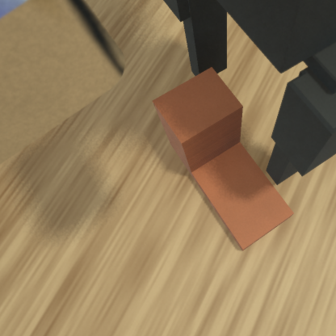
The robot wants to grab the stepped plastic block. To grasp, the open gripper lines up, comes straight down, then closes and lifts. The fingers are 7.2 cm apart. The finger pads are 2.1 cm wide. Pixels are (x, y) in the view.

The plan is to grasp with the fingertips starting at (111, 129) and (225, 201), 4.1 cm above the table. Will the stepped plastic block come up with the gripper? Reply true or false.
false
